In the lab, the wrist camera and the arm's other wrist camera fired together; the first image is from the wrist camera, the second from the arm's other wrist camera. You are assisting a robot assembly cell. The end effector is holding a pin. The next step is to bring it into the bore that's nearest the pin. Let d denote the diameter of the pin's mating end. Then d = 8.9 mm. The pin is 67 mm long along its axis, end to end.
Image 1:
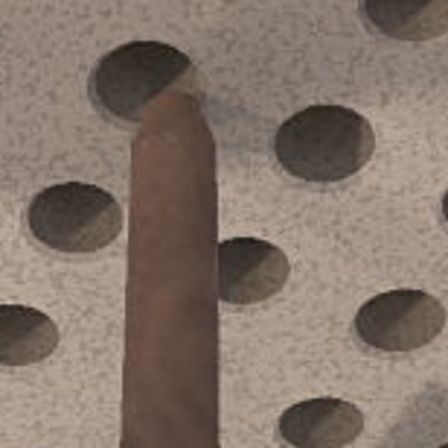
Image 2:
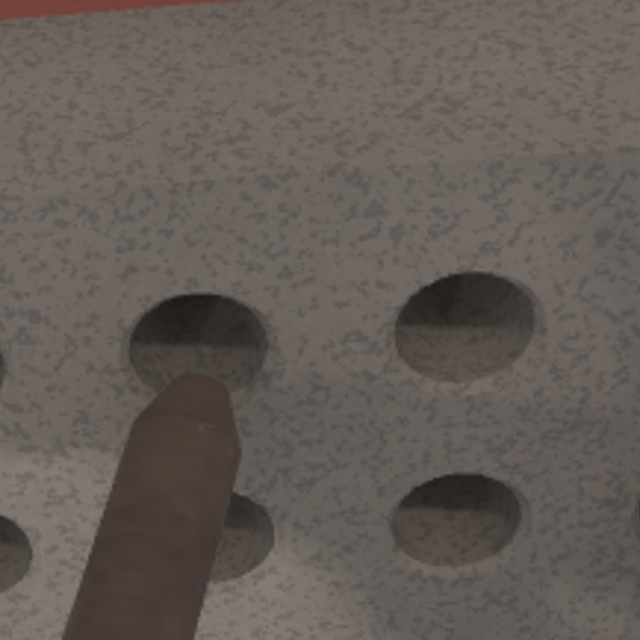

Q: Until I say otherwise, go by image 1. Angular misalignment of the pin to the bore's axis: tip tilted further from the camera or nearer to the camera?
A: Nearer
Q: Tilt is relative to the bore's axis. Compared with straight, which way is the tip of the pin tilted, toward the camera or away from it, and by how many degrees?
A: Toward the camera, 18°
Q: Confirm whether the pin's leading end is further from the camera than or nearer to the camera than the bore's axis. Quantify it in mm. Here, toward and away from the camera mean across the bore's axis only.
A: 1 mm further
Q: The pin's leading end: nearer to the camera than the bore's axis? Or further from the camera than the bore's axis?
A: Further
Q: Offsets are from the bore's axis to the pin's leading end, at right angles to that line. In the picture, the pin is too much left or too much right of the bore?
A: Too much right
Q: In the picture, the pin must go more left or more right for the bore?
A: More left
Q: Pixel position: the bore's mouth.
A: (146, 88)
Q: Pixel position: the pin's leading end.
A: (174, 103)
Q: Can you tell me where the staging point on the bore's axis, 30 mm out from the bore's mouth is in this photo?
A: (139, 304)
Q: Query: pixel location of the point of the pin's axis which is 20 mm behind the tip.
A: (172, 280)
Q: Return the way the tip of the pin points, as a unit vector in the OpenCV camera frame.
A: [0.01, -0.78, 0.62]
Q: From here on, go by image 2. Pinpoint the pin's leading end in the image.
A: (200, 393)
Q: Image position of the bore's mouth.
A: (198, 355)
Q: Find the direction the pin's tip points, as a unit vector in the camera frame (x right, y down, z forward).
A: [0.27, -0.64, 0.71]
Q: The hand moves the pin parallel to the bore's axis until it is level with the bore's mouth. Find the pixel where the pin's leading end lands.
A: (199, 386)
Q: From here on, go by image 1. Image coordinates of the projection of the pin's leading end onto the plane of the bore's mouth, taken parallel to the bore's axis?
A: (174, 98)
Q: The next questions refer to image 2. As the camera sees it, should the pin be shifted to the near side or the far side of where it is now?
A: the near side
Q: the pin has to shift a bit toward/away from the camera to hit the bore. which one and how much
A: toward, 3 mm
